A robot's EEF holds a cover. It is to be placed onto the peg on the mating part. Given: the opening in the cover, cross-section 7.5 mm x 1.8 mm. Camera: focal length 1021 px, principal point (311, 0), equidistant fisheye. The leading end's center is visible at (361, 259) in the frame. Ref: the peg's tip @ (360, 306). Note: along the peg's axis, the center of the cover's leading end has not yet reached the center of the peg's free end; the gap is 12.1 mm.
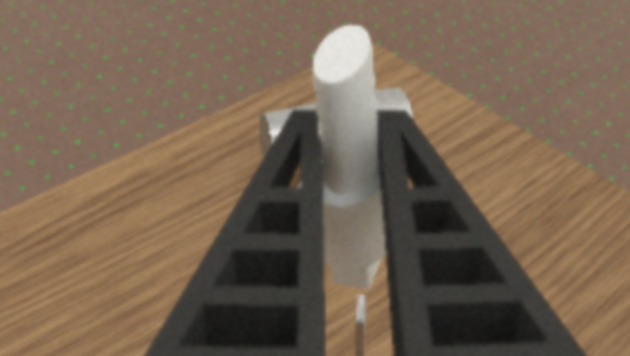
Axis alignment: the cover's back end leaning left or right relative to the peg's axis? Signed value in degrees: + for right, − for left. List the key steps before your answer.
Leading end at (361, 259)
30 mm back along its center line: (349, 135)
If it were straight, that would be at (361, 120)
The difference has a component of 12.1 px left
At about 6.46 px/mm, that's 12.1 / 6.46 = 1.9 mm
Its back end leans asin(1.9 / 30) = 4° that way, so its leading end points right
Answer: -4
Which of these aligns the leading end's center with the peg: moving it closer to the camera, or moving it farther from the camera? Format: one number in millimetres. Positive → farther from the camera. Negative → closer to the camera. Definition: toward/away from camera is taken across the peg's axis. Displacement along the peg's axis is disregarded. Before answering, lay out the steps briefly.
Leading end at (361, 259), peg at (360, 306)
Gap along the axis ≈ 12.1 mm
Pushed straight on, it lands at (360, 307)
Its miss has a component of 0.1 px closer to the camera
Scale that way ≈ 3.95 px/mm
Offset = 0.1 / 3.95 = 0.0 mm
Answer: 0.0
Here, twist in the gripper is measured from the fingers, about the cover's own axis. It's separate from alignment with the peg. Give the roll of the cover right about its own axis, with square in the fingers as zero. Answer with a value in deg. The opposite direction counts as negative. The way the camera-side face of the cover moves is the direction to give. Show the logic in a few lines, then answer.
Across its leading end, its midline runs from (342, 256) to (379, 263)
Square in the fingers, that would run from (341, 260) to (380, 258)
So it's rolled about 19° left
Answer: -19
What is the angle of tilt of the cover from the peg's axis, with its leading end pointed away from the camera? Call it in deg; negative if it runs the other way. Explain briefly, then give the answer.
Leading end at (361, 259)
30 mm back along its center line: (349, 135)
If it were straight, that would be at (361, 120)
The difference has a component of 13.2 px closer to the camera
At about 3.83 px/mm, that's 13.2 / 3.83 = 3.4 mm
Its back end leans asin(3.4 / 30) = 7° that way, so its leading end points farther from the camera
Answer: 7
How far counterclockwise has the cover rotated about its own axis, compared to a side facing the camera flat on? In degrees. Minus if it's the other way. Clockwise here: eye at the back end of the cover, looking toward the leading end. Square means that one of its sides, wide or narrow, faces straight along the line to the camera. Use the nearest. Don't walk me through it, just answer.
-21
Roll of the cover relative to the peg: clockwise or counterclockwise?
clockwise
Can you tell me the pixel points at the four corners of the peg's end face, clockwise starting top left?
(357, 292), (365, 293), (363, 321), (355, 321)
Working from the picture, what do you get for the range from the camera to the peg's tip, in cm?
18.7 cm
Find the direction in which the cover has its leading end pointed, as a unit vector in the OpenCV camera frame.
[0.09, 0.81, 0.58]
